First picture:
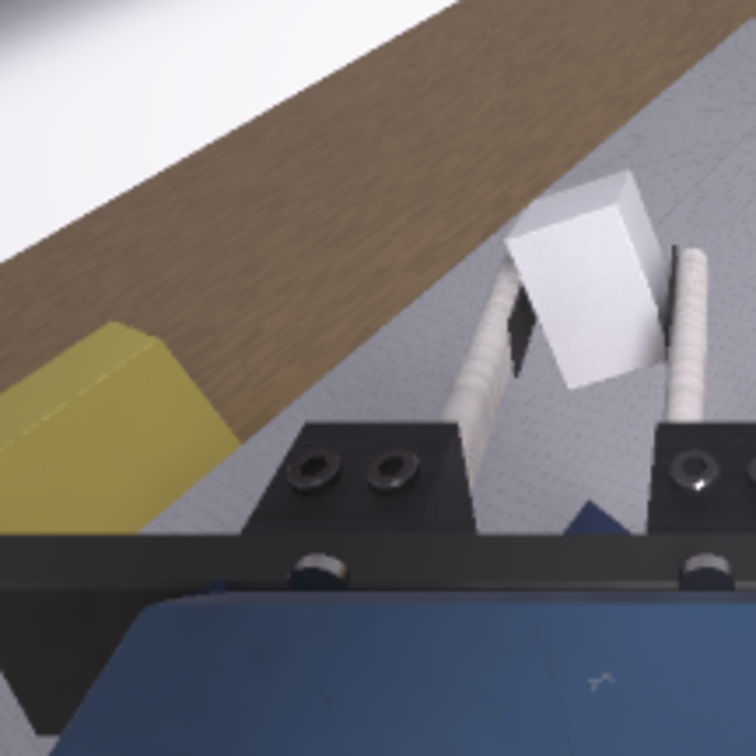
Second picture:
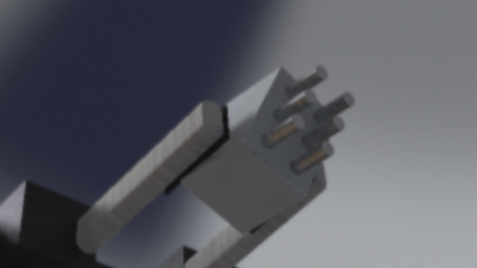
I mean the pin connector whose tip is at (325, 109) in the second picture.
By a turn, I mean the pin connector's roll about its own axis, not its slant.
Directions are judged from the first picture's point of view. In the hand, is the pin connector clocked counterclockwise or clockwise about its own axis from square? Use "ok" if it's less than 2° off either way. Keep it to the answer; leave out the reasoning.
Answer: Counterclockwise
